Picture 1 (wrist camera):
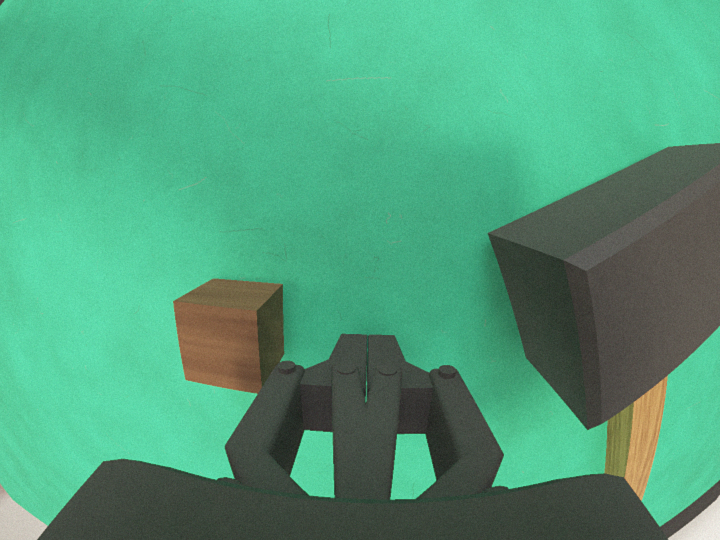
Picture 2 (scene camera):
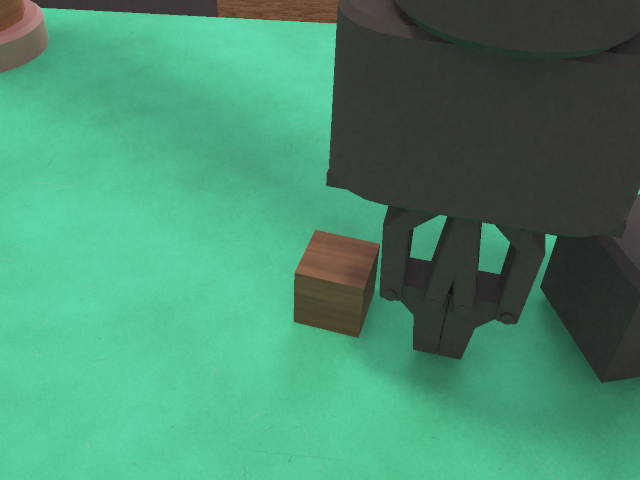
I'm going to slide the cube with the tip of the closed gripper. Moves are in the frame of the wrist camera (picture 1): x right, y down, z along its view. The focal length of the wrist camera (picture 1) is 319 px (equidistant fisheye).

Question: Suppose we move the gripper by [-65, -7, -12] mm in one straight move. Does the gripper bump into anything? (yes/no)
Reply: yes
